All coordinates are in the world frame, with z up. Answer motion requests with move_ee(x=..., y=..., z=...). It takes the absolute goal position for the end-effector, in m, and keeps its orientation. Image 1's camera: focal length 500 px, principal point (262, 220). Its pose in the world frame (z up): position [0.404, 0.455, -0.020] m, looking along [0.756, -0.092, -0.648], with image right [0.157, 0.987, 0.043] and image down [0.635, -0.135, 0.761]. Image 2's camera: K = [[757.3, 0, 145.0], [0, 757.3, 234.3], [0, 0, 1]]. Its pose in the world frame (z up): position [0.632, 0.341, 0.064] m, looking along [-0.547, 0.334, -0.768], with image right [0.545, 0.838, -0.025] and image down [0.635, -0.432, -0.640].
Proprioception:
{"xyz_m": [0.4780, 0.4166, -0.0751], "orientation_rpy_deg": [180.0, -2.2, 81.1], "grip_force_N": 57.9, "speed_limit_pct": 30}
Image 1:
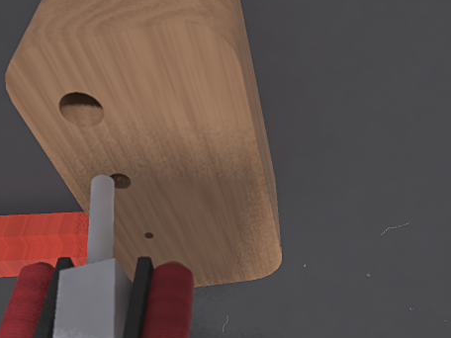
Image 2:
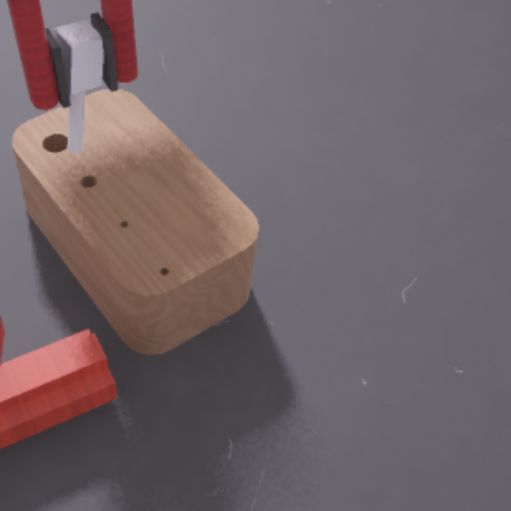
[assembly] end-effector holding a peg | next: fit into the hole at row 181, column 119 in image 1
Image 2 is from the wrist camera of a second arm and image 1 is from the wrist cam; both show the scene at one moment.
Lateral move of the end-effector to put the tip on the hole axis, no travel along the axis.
move_ee(x=0.4857, y=0.4162, z=-0.0751)

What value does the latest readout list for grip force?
57.9 N
